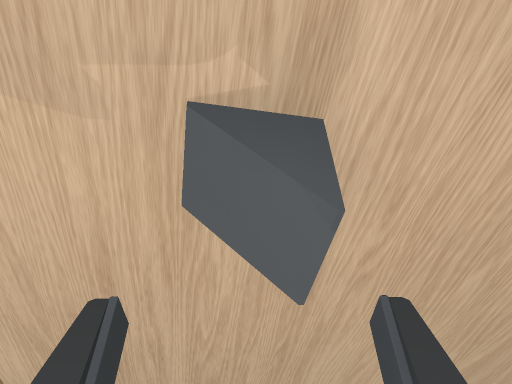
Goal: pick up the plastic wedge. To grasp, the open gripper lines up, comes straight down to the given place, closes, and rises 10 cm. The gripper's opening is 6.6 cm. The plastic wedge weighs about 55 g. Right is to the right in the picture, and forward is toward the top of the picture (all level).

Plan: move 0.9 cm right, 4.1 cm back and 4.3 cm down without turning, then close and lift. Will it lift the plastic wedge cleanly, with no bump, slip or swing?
No.
